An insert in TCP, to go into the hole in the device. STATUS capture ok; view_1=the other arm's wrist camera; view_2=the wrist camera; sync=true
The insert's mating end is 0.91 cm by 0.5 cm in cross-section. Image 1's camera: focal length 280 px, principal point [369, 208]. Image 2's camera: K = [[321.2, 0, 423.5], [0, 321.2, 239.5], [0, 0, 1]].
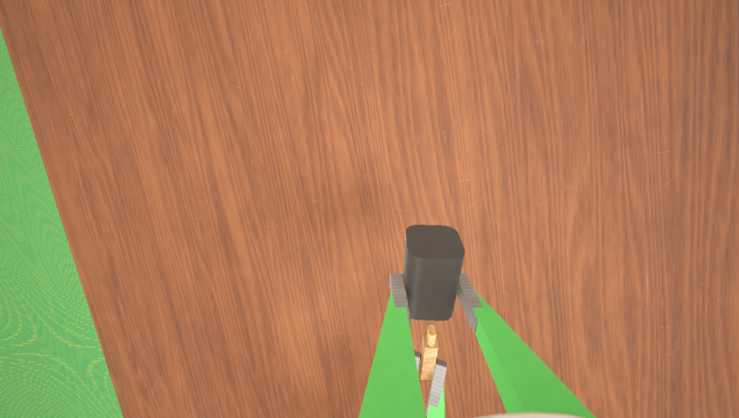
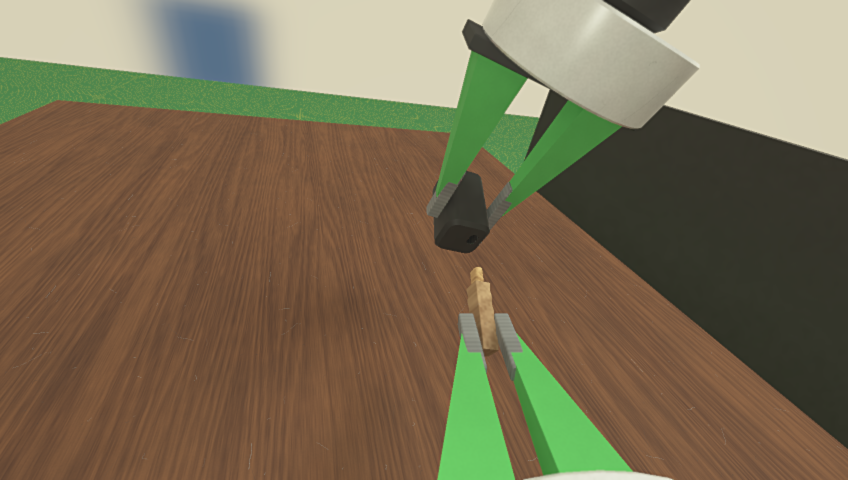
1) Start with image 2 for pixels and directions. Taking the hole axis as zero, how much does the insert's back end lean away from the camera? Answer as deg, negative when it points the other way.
0
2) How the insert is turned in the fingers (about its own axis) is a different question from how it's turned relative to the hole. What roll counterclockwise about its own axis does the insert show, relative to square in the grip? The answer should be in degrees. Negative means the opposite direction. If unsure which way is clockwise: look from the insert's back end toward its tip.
-19
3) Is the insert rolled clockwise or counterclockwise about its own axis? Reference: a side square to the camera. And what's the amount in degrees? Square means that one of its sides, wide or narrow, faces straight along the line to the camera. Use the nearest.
Hard to tell from this view: somewhere between 43° clockwise and 15° clockwise. A closer look or another angle would help.
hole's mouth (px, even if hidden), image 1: [435, 305]
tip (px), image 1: [432, 330]
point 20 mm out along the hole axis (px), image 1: [432, 327]
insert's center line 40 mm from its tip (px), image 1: [426, 366]
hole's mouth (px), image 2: [472, 239]
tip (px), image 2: [475, 270]
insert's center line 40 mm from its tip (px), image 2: [484, 338]
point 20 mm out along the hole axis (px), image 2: [475, 267]
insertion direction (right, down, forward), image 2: [-0.01, -0.80, 0.60]
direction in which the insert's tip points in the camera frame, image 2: [-0.01, -0.80, 0.59]
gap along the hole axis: 23 mm
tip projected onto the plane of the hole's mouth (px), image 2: [472, 239]
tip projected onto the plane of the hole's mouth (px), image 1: [435, 305]
